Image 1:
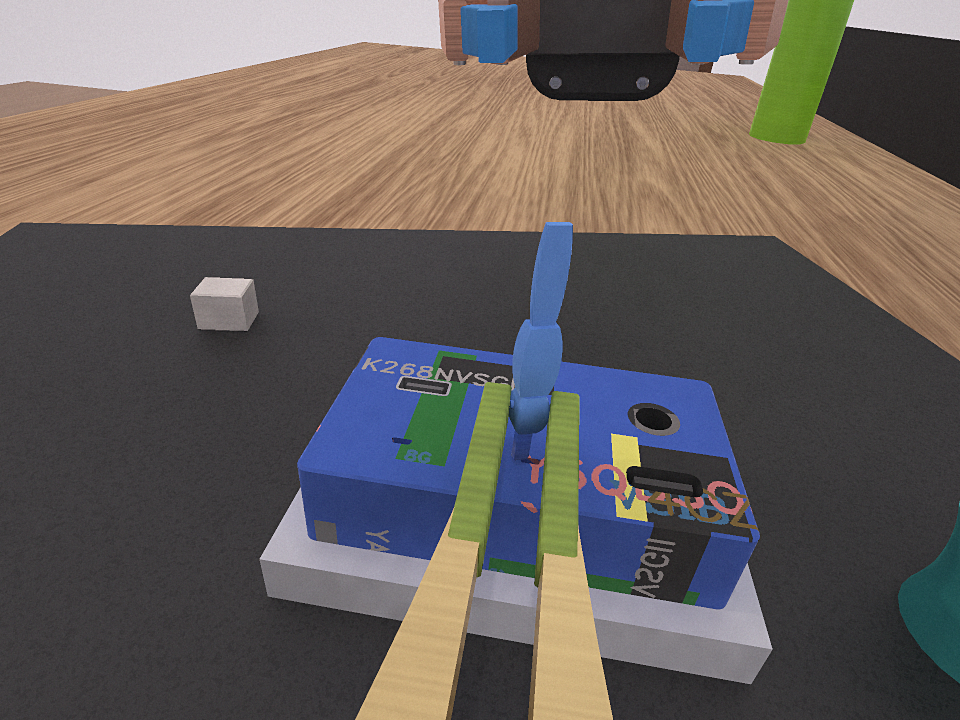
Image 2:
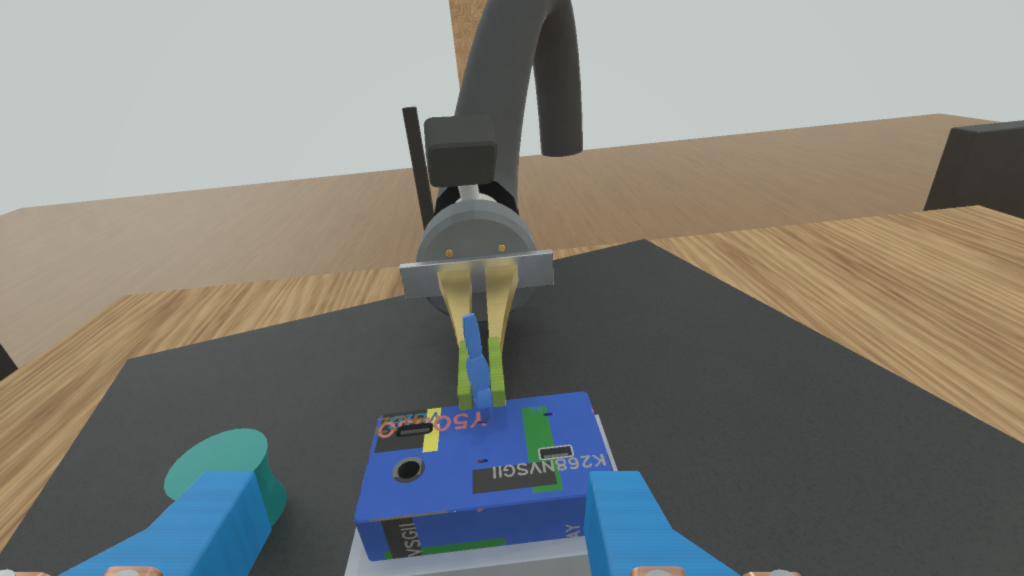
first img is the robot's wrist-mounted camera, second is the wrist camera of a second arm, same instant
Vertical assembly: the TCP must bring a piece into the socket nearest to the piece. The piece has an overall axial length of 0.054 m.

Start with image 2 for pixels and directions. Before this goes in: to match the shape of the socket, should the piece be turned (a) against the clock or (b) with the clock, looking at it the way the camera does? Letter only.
b
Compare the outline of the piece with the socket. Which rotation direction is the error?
Counterclockwise
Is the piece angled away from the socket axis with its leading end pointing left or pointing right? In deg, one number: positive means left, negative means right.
-1
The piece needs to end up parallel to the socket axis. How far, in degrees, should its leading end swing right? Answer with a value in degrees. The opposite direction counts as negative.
-1
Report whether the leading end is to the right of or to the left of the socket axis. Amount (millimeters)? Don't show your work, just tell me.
Right, 2.3 mm
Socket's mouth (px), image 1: [530, 460]
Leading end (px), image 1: [520, 458]
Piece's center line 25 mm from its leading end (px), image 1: [535, 364]
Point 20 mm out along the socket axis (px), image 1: [541, 388]
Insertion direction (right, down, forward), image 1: [-0.07, 0.83, 0.55]
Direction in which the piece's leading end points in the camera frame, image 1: [-0.09, 0.84, 0.54]
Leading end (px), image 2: [486, 420]
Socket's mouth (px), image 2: [481, 422]
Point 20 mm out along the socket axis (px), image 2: [476, 386]
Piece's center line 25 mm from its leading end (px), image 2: [478, 375]
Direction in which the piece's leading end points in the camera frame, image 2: [0.11, 0.87, 0.47]
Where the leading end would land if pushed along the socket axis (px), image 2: [486, 421]
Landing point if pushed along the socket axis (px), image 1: [519, 459]
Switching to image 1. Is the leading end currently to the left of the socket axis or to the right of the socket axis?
Left
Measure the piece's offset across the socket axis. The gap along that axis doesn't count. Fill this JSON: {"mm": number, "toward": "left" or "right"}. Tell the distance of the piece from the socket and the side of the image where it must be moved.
{"mm": 2.3, "toward": "right"}
